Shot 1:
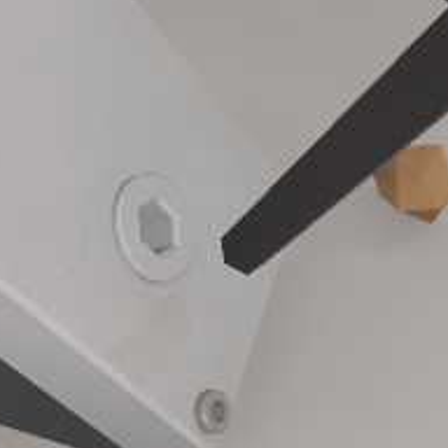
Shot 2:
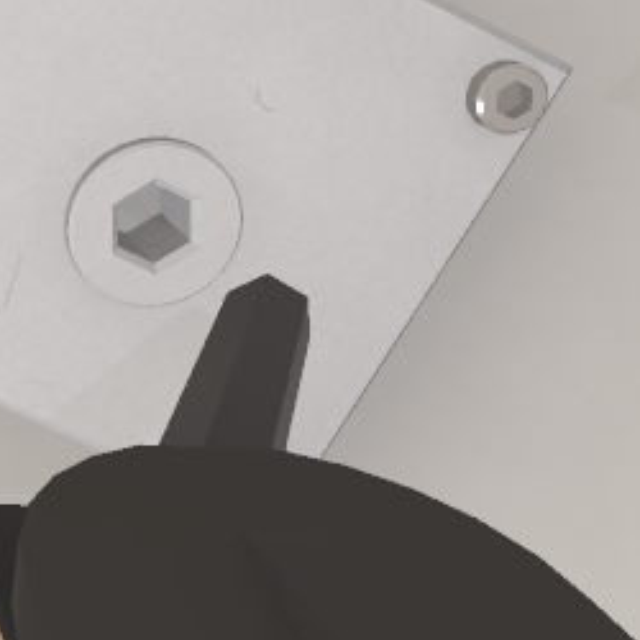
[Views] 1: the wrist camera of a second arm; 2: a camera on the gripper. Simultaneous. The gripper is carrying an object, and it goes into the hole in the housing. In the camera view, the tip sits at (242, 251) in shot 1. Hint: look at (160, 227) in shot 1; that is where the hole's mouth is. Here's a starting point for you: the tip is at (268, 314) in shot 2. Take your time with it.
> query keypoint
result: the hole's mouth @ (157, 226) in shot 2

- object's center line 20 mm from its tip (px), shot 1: (301, 198)
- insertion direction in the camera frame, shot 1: [-0.73, 0.13, 0.67]
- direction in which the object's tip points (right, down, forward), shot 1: [-0.32, 0.28, 0.90]
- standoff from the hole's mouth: 1.08 cm
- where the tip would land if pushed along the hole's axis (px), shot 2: (221, 269)
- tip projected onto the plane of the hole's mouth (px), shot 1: (189, 263)
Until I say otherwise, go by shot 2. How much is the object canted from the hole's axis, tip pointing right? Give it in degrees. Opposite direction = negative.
28
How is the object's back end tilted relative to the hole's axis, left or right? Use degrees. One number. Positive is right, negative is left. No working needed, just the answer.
-28
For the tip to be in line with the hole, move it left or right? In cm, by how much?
0.66 cm left
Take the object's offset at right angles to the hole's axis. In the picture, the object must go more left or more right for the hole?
More left
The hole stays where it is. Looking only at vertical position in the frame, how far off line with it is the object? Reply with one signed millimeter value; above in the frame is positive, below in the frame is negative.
-4.4 mm
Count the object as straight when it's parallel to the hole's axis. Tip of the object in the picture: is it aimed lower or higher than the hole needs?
lower
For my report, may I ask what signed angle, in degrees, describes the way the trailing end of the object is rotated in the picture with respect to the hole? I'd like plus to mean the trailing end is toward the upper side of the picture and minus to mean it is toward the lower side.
+5°
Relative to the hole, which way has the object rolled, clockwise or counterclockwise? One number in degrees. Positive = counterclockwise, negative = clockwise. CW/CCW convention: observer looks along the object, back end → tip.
1
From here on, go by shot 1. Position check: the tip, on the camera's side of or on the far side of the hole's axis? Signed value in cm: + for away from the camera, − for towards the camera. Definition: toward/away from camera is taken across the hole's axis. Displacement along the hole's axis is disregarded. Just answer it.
0.45
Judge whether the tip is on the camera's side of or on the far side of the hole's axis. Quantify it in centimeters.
0.45 cm to the far side
